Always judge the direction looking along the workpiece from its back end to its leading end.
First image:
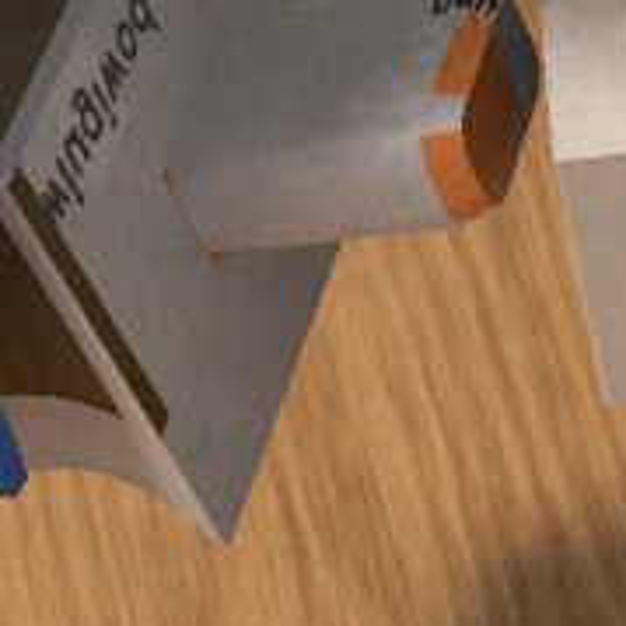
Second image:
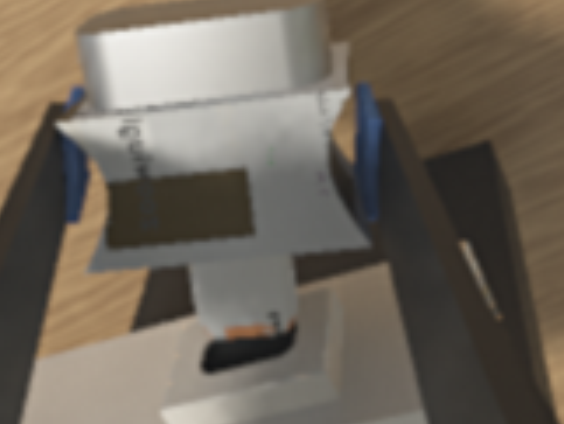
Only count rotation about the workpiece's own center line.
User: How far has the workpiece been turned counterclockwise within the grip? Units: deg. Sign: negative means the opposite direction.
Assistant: -6
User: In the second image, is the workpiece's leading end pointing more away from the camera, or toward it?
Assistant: away
